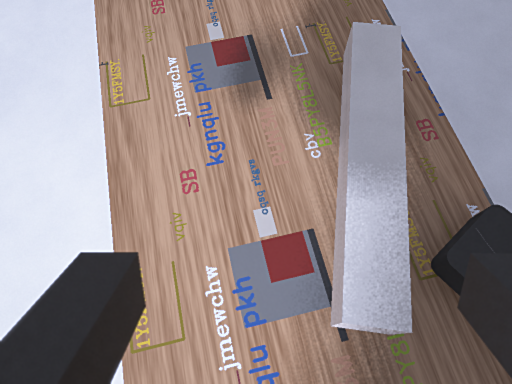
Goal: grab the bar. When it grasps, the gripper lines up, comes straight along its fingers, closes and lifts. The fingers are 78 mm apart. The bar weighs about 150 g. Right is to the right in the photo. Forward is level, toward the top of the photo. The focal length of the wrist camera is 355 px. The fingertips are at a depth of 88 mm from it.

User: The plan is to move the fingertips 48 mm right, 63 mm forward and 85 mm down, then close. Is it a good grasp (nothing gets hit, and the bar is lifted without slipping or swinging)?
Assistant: Yes
